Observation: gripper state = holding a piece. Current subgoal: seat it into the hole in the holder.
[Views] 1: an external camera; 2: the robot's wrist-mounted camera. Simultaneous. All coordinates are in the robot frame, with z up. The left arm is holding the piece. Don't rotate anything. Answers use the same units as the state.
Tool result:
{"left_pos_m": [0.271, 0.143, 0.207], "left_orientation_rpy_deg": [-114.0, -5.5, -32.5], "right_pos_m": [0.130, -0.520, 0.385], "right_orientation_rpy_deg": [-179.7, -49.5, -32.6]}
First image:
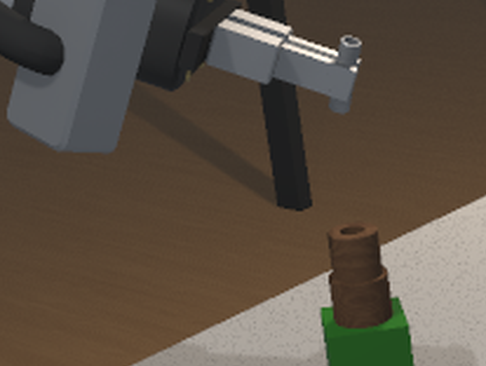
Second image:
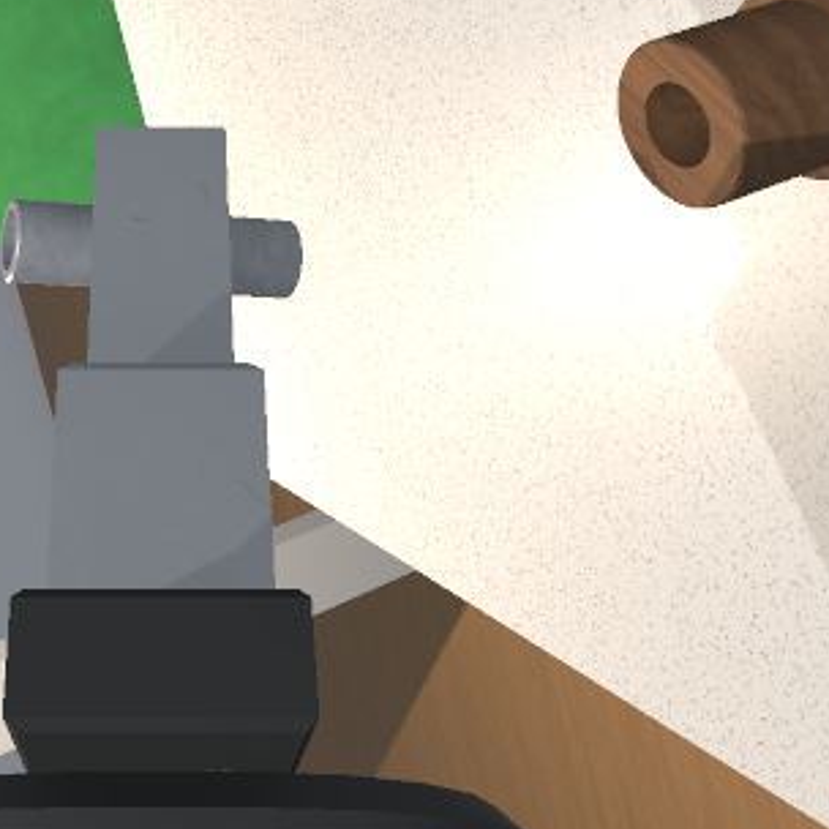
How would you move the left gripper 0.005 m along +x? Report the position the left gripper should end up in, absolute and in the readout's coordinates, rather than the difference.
[0.276, 0.143, 0.207]
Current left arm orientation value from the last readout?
[-114.0, -5.5, -32.5]
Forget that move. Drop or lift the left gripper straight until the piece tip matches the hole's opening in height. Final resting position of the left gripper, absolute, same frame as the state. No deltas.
[0.271, 0.143, 0.156]
